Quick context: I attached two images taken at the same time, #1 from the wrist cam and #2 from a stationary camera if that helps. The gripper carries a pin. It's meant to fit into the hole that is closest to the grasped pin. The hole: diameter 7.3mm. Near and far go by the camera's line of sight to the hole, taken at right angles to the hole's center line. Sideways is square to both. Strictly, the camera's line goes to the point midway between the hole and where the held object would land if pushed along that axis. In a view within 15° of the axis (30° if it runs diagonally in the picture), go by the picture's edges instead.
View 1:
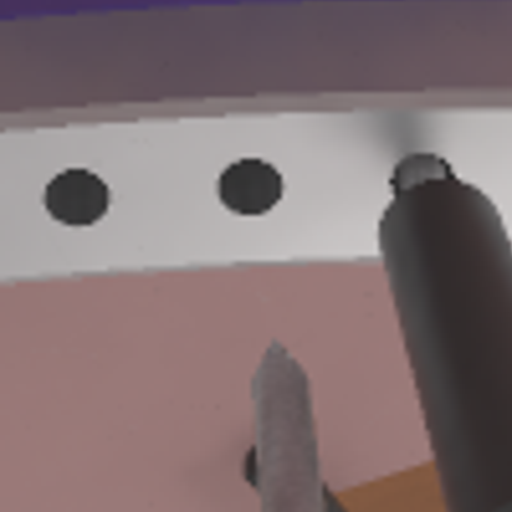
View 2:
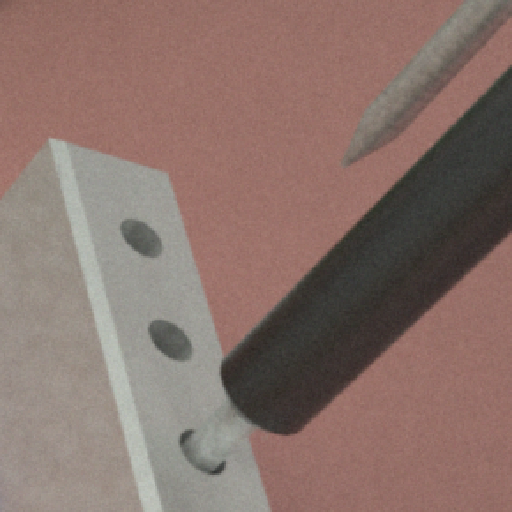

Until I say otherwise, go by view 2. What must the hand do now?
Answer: It's lined up and straight, so slide it straight in.

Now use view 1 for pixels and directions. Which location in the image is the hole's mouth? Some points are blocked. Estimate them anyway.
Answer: (250, 187)

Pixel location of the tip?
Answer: (275, 342)

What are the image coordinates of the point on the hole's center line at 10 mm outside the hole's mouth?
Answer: (256, 226)

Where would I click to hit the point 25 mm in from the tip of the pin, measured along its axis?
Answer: (290, 489)

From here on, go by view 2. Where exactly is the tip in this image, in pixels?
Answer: (342, 166)

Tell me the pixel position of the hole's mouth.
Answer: (170, 340)

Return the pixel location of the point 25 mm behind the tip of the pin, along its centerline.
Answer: (472, 25)

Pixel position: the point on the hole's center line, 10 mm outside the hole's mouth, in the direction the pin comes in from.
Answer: (213, 295)

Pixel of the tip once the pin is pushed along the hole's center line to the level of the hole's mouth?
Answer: (175, 342)

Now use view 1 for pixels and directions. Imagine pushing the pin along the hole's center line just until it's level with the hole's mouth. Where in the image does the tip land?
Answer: (250, 180)

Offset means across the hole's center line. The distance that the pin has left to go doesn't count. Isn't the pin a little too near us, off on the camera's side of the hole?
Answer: Yes

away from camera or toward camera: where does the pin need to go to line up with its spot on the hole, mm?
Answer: away from camera, 1 mm
